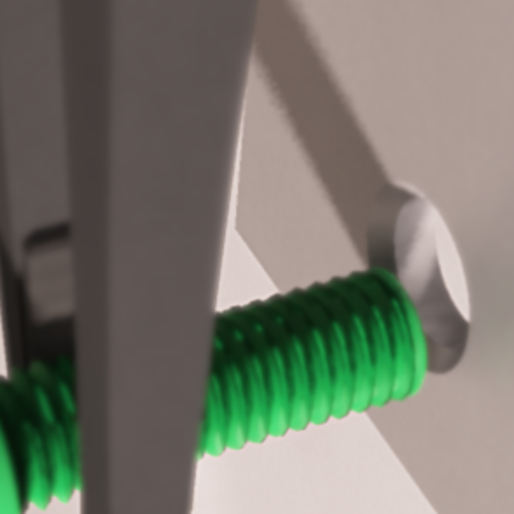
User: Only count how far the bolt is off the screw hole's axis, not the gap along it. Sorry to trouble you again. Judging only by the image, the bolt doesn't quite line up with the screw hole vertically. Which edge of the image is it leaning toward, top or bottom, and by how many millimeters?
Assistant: Bottom, 3.2 mm

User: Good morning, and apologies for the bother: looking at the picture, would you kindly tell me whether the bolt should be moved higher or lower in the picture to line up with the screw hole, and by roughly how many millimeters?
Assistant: Higher, by 3.2 mm

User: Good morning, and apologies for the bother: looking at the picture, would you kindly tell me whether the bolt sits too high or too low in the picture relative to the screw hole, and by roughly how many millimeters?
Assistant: Too low, by 3.2 mm
